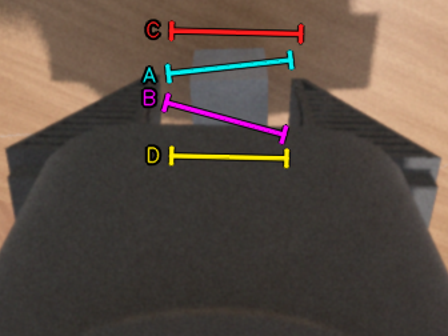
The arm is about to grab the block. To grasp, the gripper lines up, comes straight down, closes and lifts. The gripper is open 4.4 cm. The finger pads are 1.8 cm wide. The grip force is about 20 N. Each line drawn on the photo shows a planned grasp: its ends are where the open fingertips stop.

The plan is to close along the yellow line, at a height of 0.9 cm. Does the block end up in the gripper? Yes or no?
No
